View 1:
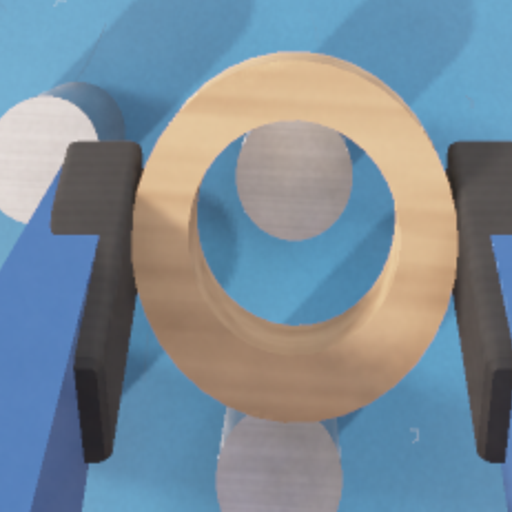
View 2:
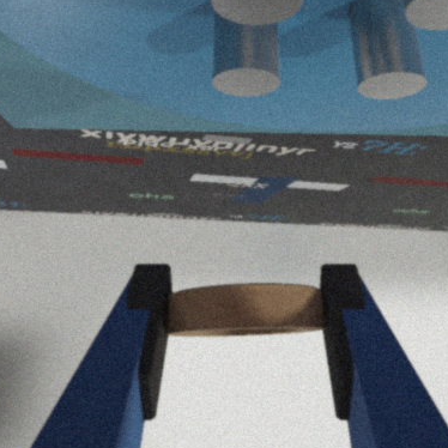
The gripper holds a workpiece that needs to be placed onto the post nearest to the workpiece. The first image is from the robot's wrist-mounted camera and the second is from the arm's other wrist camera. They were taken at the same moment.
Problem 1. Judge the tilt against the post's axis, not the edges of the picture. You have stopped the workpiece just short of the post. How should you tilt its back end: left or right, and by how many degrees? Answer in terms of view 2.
Left, 1.8°

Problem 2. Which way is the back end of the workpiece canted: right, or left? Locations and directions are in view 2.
It's canted right.

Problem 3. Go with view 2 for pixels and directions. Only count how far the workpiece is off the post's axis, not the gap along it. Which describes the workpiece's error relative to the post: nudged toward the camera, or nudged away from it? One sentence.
It's nudged away from the camera.

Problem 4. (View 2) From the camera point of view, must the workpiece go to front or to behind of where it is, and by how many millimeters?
To front, 3 mm
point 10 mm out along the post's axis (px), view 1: [294, 189]

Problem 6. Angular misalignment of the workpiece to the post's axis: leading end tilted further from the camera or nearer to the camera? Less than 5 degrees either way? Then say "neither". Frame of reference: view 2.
neither

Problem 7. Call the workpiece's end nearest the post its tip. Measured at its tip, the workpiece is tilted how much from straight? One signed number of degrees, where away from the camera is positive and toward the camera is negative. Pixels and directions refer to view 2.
+3.9°
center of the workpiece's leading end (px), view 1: [295, 213]
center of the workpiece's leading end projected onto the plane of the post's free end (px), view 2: [245, 89]
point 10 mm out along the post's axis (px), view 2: [246, 126]
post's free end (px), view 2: [246, 83]
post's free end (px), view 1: [294, 174]
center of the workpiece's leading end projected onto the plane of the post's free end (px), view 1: [295, 145]
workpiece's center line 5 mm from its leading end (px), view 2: [246, 324]
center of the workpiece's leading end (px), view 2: [245, 293]
